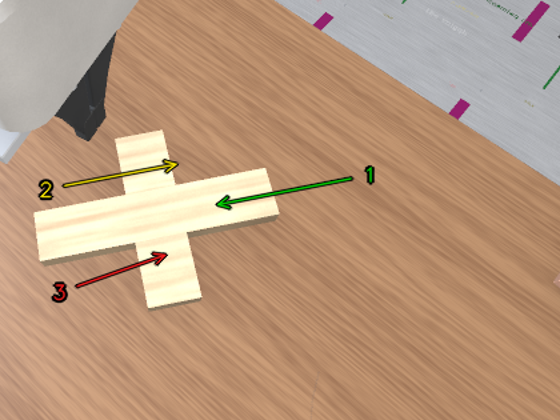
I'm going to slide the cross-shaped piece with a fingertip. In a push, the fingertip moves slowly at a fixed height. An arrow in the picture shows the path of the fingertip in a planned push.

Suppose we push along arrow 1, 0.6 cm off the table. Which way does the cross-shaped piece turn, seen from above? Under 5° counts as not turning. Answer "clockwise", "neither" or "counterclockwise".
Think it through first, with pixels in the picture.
The push goes from (351, 178) to (218, 204).
In the picture, it goes mostly left.
The center of mass is at (155, 216).
The push's line passes through the center of mass.
Pushing left, through the center of mass, slides it with almost no turn.
Answer: neither
